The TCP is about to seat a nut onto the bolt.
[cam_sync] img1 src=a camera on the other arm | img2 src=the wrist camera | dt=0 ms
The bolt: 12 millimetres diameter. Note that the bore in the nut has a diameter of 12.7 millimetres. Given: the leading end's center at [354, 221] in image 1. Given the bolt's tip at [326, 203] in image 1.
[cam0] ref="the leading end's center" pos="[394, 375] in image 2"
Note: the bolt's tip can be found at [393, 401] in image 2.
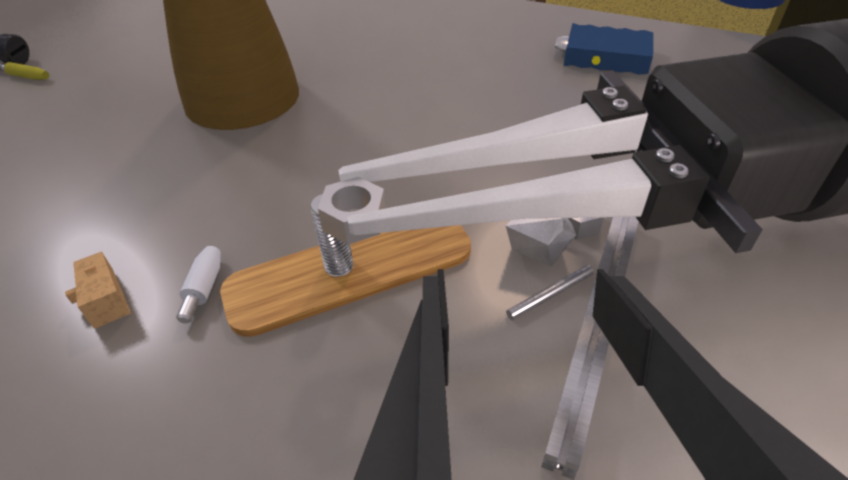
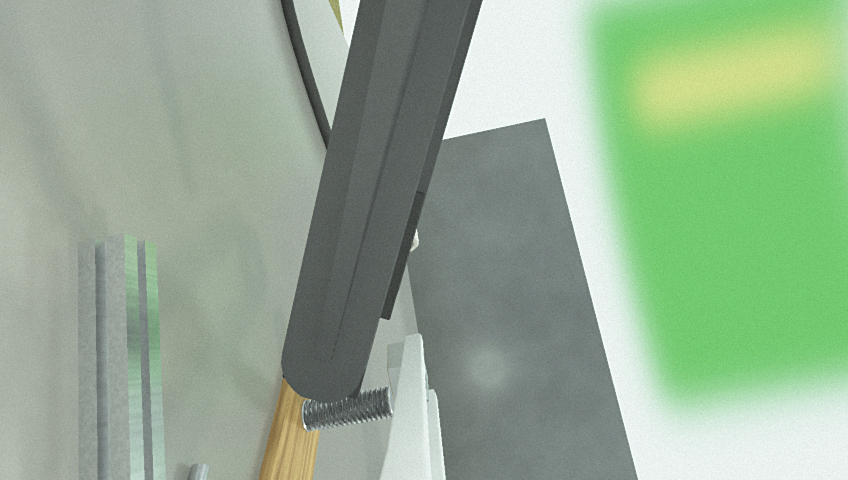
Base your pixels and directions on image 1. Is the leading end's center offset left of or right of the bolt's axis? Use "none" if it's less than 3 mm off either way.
Right

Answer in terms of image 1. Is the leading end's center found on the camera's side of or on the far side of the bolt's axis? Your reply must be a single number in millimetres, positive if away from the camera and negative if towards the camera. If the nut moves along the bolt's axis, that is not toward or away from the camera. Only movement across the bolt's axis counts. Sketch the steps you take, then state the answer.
Image 1: leading end at [354, 221], bolt at [326, 203]
Image 2: leading end at [394, 375], bolt at [393, 401]
Let g be the gap along the axis, d the offset away from image 1's camera, and s the offset to the right in image 1
s ≈ 8.5 mm
In image 1 it looks -7.7 mm out along the axis: 0.76 g + 0.65 d - 0.02 s = -7.7
In image 2 it looks -8.3 mm across the axis (down is positive): 0.78 d + 0.63 s = -8.3
Solving: g = 5.1 mm, d = -17.5 mm
Answer: -17.5

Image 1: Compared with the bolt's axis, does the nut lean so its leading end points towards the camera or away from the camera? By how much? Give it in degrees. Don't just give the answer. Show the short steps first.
If it were straight, the nut would be seen about 47° from end-on
It's seen about 47° from end-on
Its tail end leans 47 - 47 = 0°
Answer: 0 degrees
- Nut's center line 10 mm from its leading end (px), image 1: [351, 198]
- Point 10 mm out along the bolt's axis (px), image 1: [322, 181]
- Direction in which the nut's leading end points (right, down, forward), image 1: [0.03, 0.70, 0.71]
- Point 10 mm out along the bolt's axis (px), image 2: [419, 396]
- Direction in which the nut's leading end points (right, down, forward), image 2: [-0.98, 0.19, 0.08]
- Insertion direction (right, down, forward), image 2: [-0.98, 0.19, 0.08]
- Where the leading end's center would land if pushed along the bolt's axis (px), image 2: [380, 377]
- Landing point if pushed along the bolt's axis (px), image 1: [356, 232]

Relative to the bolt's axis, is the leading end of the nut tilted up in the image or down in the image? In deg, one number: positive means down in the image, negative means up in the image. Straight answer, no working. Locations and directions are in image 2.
0
